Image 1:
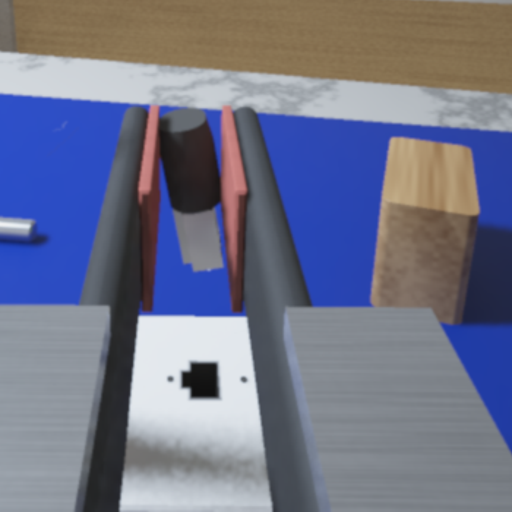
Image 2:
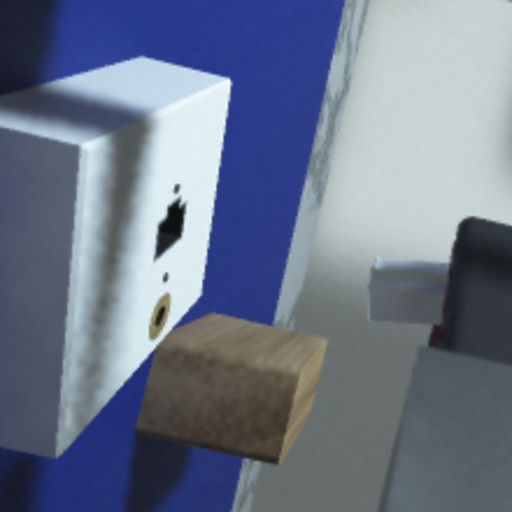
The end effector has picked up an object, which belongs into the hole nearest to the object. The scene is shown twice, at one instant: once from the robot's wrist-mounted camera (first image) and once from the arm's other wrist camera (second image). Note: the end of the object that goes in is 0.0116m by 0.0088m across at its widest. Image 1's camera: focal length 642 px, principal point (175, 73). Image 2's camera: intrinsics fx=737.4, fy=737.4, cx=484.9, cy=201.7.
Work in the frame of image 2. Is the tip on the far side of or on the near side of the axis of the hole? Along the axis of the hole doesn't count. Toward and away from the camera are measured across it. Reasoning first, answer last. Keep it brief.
Image 2: tip at (372, 289), hole at (170, 230)
Image 1: tip at (207, 254), hole at (204, 379)
Let g be the gap along the axis, d the offset away from image 2's camera, and s the offset downward in image 2
s ≈ 2.1 mm
In image 2 it looks 36.7 mm out along the axis: 0.95 g + 0.31 d = 36.7
In image 1 it looks 0.3 mm across the axis (right is positive): 0.4 d + 0.92 s = 0.3
Solving: g = 40.0 mm, d = -4.1 mm
Final answer: Near side
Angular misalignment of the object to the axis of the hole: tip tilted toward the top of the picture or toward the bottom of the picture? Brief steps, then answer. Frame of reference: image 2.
Tip at (372, 289)
10 mm back along its center line: (425, 293)
If it were straight, that would be at (424, 301)
The difference has a component of 8.1 px toward the top of the picture
At about 5.37 px/mm, that's 8.1 / 5.37 = 1.5 mm
Its rear end leans asin(1.5 / 10) = 9° that way, so its tip points toward the bottom of the picture
Final answer: Down
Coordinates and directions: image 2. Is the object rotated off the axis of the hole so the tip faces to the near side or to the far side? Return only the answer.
Far side
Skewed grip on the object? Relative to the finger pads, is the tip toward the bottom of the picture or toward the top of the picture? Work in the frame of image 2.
Down
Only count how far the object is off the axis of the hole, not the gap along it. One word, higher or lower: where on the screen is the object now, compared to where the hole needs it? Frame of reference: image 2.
lower
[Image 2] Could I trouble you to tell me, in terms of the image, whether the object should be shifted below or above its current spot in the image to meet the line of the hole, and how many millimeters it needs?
Above, 2.1 mm
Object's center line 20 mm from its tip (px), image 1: (192, 177)
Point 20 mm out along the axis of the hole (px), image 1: (205, 314)
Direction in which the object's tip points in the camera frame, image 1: [0.18, 0.93, 0.32]
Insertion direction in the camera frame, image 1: [0.00, 0.95, 0.31]
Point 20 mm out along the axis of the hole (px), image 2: (274, 255)
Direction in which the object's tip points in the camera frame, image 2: [-1.00, -0.08, 0.00]
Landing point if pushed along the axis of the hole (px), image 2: (160, 239)
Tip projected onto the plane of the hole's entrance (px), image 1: (205, 393)
